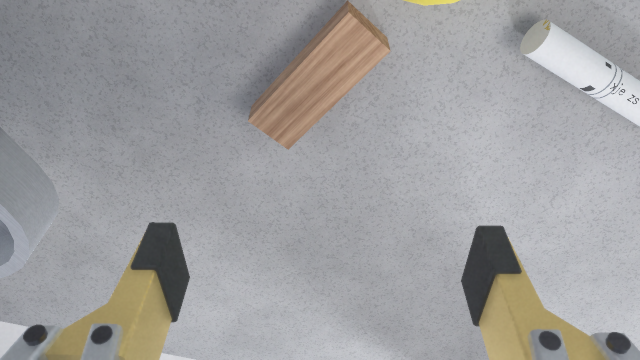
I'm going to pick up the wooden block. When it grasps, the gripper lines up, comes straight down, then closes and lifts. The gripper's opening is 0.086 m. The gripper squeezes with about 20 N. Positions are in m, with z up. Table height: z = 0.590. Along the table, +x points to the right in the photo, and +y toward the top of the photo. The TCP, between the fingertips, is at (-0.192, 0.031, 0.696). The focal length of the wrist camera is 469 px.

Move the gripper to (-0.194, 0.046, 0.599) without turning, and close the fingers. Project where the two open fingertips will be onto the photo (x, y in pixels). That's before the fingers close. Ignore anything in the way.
(226, 67) and (420, 68)

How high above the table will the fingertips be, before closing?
0.009 m

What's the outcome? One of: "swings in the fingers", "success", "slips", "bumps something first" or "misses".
success

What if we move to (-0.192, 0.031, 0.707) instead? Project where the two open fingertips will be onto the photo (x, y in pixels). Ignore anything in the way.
(173, 280) and (477, 284)
